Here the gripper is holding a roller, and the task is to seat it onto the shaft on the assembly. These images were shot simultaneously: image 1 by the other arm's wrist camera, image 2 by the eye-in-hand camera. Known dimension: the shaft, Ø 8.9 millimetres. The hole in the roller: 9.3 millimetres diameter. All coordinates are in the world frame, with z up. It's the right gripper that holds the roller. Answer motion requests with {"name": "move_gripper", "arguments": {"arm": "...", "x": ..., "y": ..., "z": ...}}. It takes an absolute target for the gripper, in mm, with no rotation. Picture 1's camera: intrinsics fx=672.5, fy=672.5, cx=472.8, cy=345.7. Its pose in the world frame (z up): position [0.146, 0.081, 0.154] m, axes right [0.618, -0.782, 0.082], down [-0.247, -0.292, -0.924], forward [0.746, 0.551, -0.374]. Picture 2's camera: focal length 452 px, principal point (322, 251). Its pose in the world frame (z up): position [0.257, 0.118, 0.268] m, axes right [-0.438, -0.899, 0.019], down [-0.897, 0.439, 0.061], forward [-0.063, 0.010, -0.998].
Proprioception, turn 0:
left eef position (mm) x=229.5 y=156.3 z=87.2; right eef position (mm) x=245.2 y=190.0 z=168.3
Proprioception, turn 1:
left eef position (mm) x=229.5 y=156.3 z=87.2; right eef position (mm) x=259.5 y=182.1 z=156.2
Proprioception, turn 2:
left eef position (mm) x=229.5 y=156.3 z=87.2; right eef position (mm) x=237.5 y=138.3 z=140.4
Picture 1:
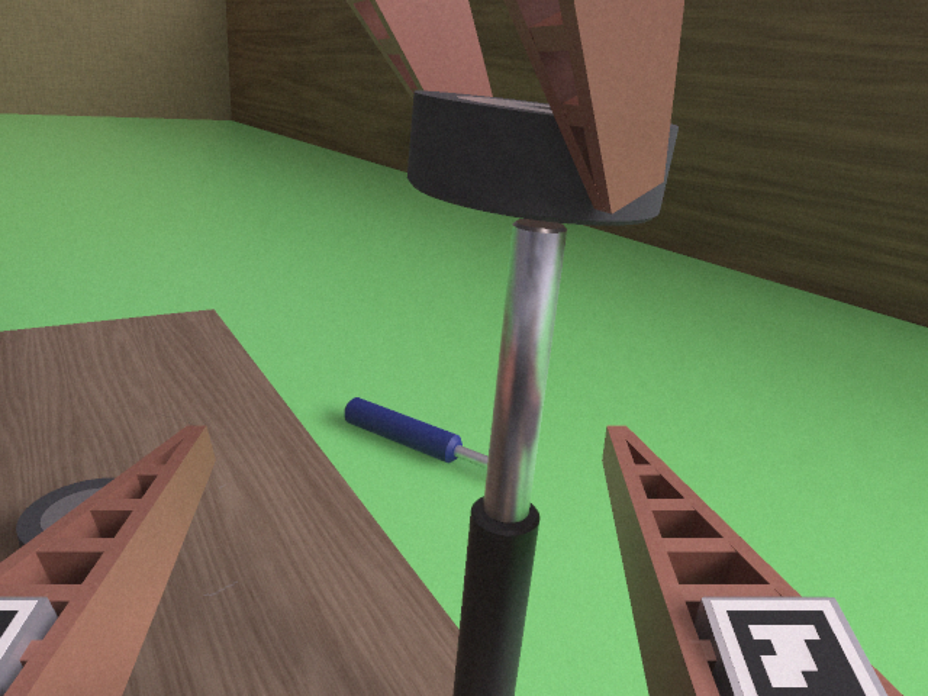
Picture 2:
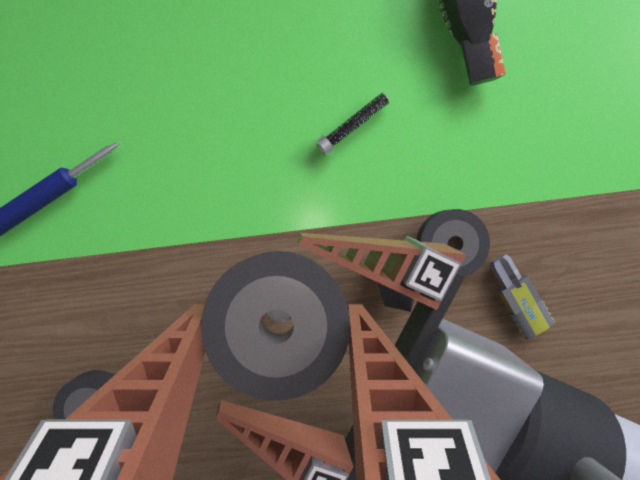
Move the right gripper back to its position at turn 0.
{"name": "move_gripper", "arguments": {"arm": "right", "x": 245.2, "y": 190.0, "z": 168.3}}

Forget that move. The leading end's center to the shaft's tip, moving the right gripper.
{"name": "move_gripper", "arguments": {"arm": "right", "x": 239.3, "y": 137.3, "z": 136.1}}
